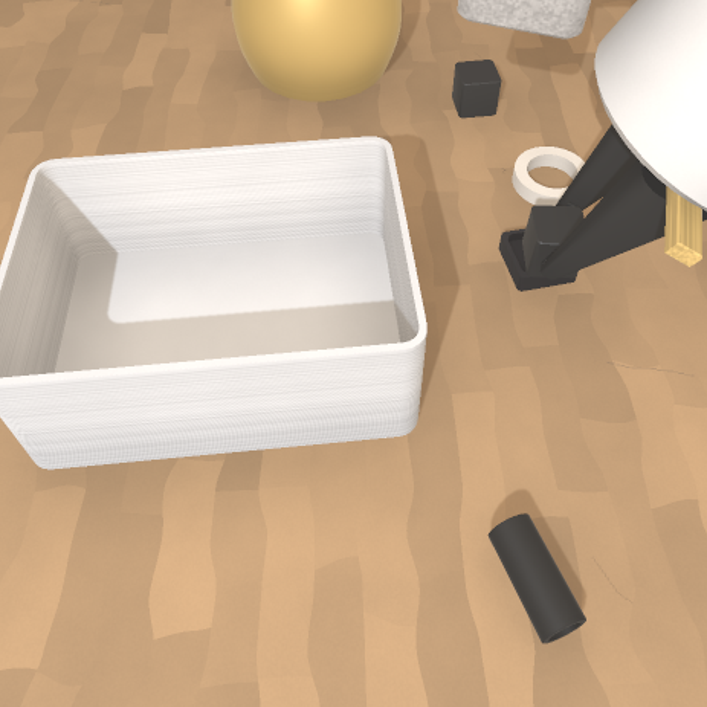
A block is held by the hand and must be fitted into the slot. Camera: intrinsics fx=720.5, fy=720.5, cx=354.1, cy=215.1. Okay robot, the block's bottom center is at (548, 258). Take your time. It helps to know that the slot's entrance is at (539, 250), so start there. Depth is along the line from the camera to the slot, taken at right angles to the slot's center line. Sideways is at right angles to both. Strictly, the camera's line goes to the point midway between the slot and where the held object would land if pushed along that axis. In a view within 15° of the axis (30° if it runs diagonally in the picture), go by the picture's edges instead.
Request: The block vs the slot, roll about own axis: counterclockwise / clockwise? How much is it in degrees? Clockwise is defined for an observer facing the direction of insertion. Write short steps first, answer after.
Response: Across its bottom, its midline runs from (525, 257) to (572, 259)
Matched to the slot, that would run from (526, 262) to (570, 254)
So it's rolled about 14° clockwise
So: 14° clockwise
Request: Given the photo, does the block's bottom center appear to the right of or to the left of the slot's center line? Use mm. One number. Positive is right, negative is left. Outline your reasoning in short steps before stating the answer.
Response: Bottom at (548, 258), slot at (539, 250)
Gap along the axis ≈ 0.7 mm
Pushed straight in, it lands at (548, 259)
Its miss has a component of 10.7 px right
Scale that way ≈ 2.41 px/mm
Offset = 10.7 / 2.41 = 4.4 mm
So: 4.4
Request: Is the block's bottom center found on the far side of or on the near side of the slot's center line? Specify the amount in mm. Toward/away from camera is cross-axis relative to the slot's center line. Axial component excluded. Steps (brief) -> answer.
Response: Bottom at (548, 258), slot at (539, 250)
Gap along the axis ≈ 0.7 mm
Pushed straight in, it lands at (548, 259)
Its miss has a component of 7.0 px to the near side
Scale that way ≈ 1.72 px/mm
Offset = 7.0 / 1.72 = 4.1 mm
So: 4.1 mm to the near side
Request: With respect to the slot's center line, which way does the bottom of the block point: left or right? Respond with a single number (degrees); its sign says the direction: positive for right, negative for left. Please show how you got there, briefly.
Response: Bottom at (548, 258)
20 mm back along its center line: (558, 228)
If it were straight, that would be at (557, 226)
The difference has a component of 1.7 px right
At about 2.56 px/mm, that's 1.7 / 2.56 = 0.7 mm
Its back end leans asin(0.7 / 20) = 2° that way, so its bottom points left
So: -2
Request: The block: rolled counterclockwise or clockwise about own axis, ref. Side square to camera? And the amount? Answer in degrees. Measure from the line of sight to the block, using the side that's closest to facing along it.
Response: 22° counterclockwise
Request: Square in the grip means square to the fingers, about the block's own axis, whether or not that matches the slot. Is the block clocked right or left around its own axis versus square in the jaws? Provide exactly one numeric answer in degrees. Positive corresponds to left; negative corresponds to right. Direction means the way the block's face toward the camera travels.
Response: -15
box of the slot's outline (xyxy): [505, 227, 575, 274]
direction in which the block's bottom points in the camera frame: [-0.01, 0.66, 0.75]
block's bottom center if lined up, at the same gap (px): (540, 249)
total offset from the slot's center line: 6.0 mm
